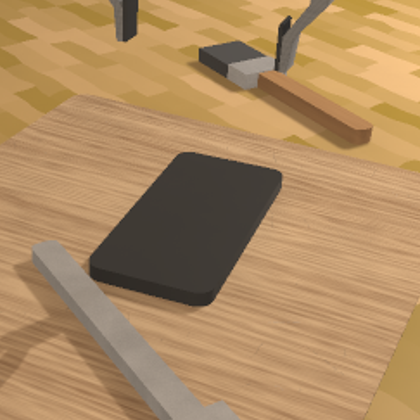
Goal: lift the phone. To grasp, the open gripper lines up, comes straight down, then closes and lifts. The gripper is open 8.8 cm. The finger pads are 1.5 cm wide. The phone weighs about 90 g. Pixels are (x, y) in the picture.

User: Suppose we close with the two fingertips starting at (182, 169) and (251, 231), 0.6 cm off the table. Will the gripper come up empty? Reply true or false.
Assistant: true
